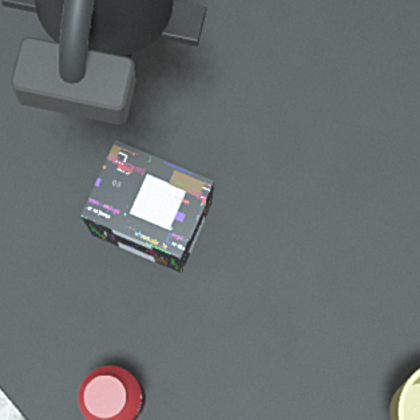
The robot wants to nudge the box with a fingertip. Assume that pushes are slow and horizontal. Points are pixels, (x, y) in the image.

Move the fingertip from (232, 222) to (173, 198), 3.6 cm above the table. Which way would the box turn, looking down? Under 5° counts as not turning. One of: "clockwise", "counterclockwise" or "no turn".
counterclockwise
